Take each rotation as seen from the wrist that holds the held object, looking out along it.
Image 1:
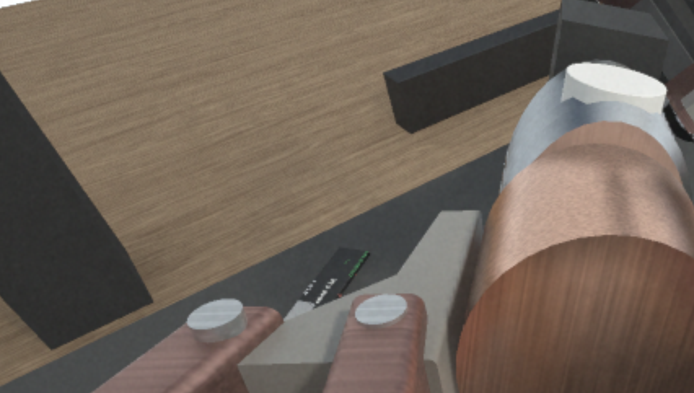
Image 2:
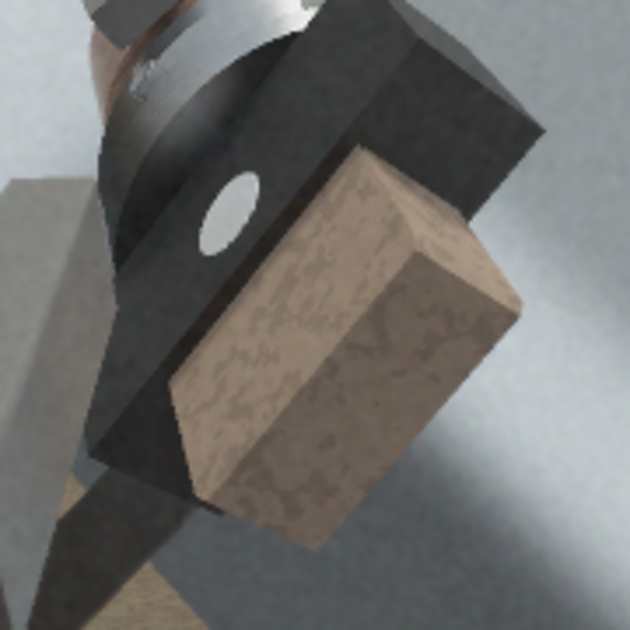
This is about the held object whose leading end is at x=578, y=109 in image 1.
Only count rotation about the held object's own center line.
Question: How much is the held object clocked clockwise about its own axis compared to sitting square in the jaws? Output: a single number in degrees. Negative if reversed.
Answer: 13
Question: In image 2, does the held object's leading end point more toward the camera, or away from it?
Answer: Toward
